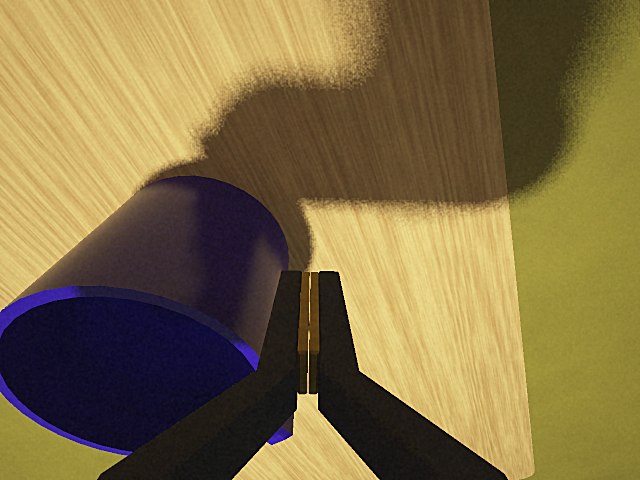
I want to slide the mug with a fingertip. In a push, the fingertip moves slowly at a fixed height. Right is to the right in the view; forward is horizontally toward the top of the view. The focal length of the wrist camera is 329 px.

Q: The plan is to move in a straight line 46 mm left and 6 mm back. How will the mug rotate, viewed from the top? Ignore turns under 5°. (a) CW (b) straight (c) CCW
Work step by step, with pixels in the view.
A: The push goes from (309, 291) to (148, 309).
In the view, it goes mostly left.
The center of mass is at (194, 303). Projected to the push's height, it's at (159, 383).
The push's line passes above the center of mass.
Pushing left, above the center of mass, turns it counterclockwise.
Answer: c
